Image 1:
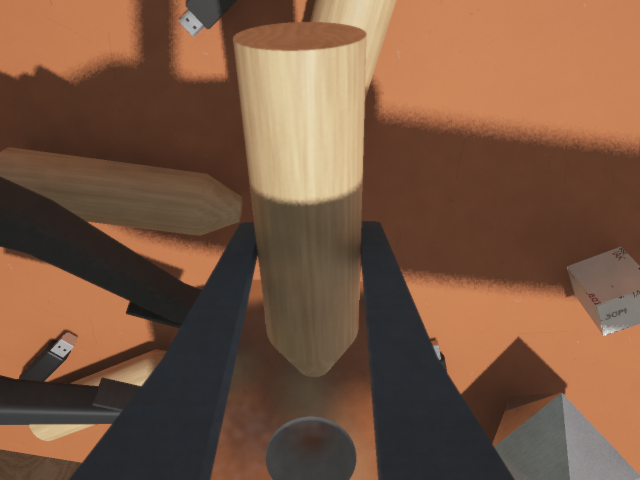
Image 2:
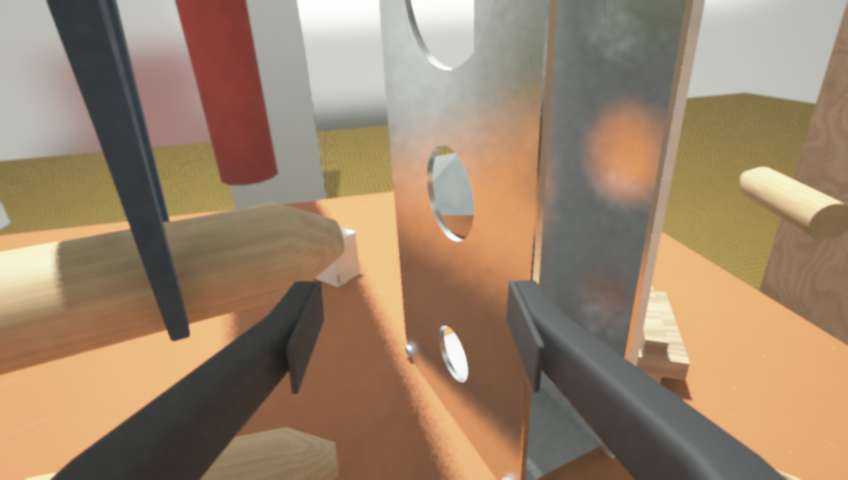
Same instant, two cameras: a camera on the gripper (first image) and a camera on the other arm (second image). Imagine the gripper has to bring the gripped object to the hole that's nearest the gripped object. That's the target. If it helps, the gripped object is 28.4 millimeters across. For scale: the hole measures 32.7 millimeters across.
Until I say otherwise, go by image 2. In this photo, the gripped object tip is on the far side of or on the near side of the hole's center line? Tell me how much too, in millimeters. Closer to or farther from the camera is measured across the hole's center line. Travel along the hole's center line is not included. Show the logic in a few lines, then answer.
Image 2: tip at [337, 237], hole at [448, 194]
Image 1: tip at [314, 363], hole at [311, 454]
Let g be the gap along the axis, d the offset away from image 2's camera, and s the offset downward in image 2
s ≈ 5.6 mm
In image 2 it looks 36.4 mm out along the axis: 0.89 g + 0.45 d - 0.01 s = 36.4
In image 1 it looks 0.4 mm across the axis (right is positive): 0.91 d - 0.41 s = 0.4
Solving: g = 39.5 mm, d = 3.0 mm
=> 3.0 mm to the far side
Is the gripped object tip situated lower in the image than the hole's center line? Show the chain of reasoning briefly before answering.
Tip at [337, 237], hole at [448, 194]
Gap along the axis ≈ 39.3 mm
Pushed straight in, it lands at [448, 211]
Its miss has a component of 16.5 px toward the bottom of the picture
Scale that way ≈ 2.94 px/mm
Offset = 16.5 / 2.94 = 5.6 mm
=> Yes
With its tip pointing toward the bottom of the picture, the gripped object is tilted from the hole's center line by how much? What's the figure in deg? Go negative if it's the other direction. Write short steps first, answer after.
Tip at [337, 237]
50 mm back along its center line: [159, 277]
If it were straight, that would be at [161, 278]
The difference has a component of 1.7 px toward the top of the picture
At about 3.7 px/mm, that's 1.7 / 3.7 = 0.5 mm
Its rear end leans asin(0.5 / 50) = 1° that way, so its tip points toward the bottom of the picture
=> +1
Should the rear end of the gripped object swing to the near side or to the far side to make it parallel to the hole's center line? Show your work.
Tip at [337, 237]
50 mm back along its center line: [159, 277]
If it were straight, that would be at [161, 278]
The difference has a component of 1.6 px to the near side
At about 0.57 px/mm, that's 1.6 / 0.57 = 2.8 mm
Its rear end leans asin(2.8 / 50) = 3° that way, so its tip points to the far side
=> Far side
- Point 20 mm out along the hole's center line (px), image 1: [311, 418]
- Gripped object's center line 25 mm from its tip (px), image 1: [311, 306]
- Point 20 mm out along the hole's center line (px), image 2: [393, 206]
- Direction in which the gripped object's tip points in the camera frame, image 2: [0.88, -0.22, 0.42]
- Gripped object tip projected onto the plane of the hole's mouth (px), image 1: [312, 439]
